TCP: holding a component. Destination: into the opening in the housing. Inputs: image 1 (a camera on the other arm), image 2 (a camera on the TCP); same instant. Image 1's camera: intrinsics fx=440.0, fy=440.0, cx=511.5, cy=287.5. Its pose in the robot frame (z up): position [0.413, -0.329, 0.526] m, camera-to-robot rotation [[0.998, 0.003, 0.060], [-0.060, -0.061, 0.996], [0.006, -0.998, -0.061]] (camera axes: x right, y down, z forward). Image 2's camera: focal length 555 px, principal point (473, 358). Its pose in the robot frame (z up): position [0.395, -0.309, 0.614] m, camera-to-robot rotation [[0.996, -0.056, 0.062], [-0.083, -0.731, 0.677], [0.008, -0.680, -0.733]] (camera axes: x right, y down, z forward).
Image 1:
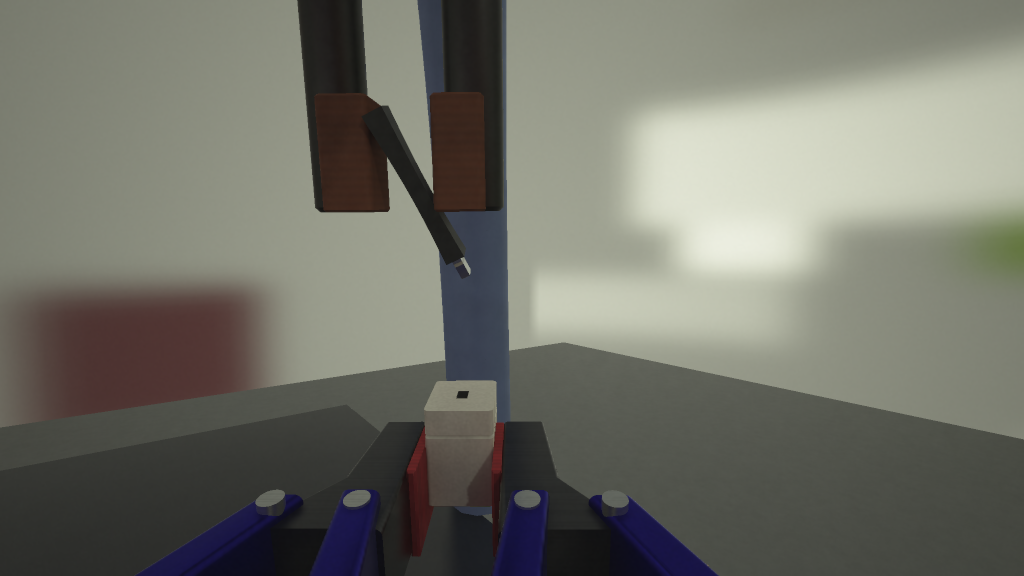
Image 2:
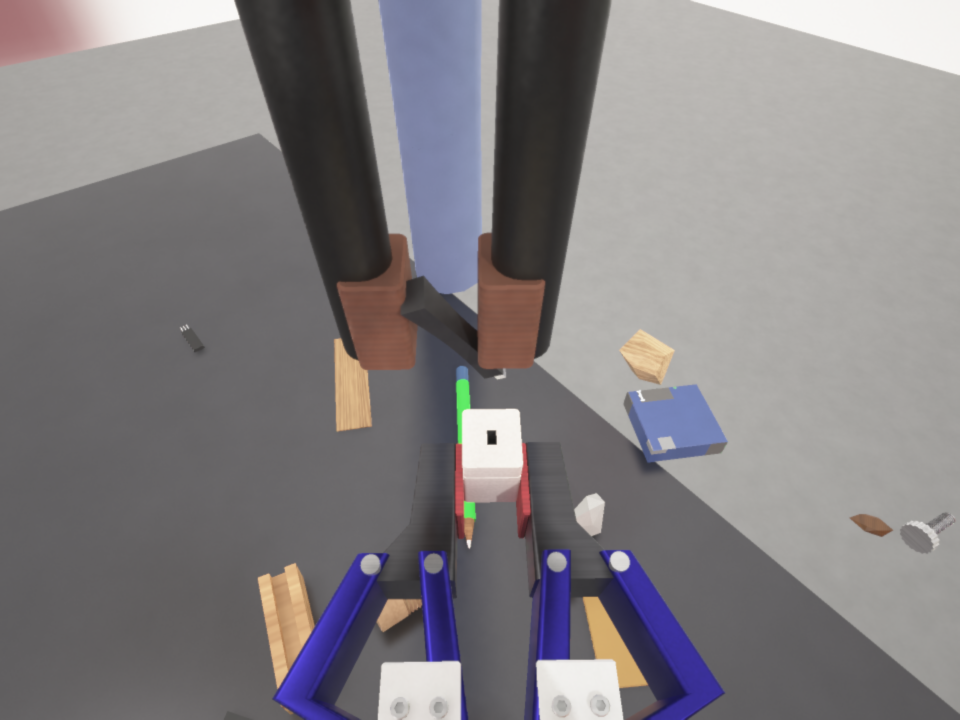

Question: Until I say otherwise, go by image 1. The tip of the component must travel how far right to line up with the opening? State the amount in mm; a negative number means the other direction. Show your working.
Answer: Tip at (466, 274), opening at (462, 394)
Gap along the axis ≈ 28.6 mm
Pushed straight in, it lands at (469, 392)
Its miss has a component of 6.9 px right
Scale that way ≈ 4.21 px/mm
Offset = 6.9 / 4.21 = 1.6 mm
Final answer: -1.6
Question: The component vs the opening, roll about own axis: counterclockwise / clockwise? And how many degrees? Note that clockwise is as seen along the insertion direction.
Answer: 0°
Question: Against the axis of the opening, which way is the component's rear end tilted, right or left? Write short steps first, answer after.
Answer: Tip at (466, 274)
30 mm back along its center line: (397, 151)
If it were straight, that would be at (462, 137)
The difference has a component of 64.3 px left
At about 4.82 px/mm, that's 64.3 / 4.82 = 13.3 mm
Its rear end leans asin(13.3 / 30) = 26° that way, so its tip points right
Final answer: Left
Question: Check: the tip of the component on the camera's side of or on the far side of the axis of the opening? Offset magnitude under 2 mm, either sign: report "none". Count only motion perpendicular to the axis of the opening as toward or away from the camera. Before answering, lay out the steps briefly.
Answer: Image 1: tip at (466, 274), opening at (462, 394)
Image 2: tip at (501, 370), opening at (491, 437)
Let g be the gap along the axis, d the offset away from image 1's camera, and s the offset to the right in image 1
s ≈ 1.6 mm
In image 1 it looks 26.6 mm out along the axis: 0.91 g + 0.4 d = 26.6
In image 2 it looks 14.7 mm out along the axis: 0.47 g + 0.87 d + 0.18 s = 14.7
Solving: g = 28.8 mm, d = 1.0 mm
Final answer: none
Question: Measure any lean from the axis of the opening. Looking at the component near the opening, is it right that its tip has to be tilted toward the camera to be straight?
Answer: Yes
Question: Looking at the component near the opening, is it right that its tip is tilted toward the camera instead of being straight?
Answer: No
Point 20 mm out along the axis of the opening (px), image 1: (460, 312)
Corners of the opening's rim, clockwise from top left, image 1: (458, 391), (468, 391), (466, 398), (456, 398)
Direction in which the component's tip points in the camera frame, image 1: [0.43, 0.83, 0.37]
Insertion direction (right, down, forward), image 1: [0.01, 0.98, 0.18]
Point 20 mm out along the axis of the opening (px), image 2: (493, 396)
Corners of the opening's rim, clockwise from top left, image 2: (487, 430), (496, 430), (496, 444), (487, 444)
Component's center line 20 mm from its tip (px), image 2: (461, 337)
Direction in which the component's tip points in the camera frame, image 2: [0.42, 0.34, 0.84]
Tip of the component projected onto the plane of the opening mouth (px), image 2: (497, 432)
